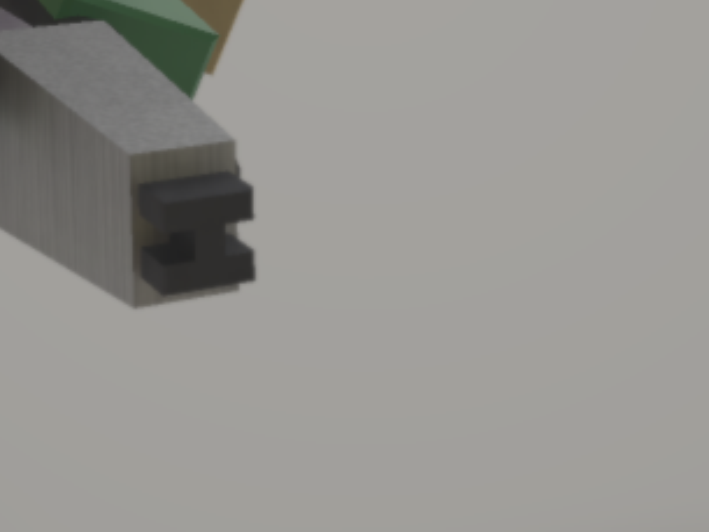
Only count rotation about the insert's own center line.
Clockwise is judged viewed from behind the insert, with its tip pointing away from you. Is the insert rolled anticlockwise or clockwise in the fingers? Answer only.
clockwise
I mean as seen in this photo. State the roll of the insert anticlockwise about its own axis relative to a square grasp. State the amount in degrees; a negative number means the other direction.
+22
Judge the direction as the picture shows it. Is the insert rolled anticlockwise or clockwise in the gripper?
anticlockwise
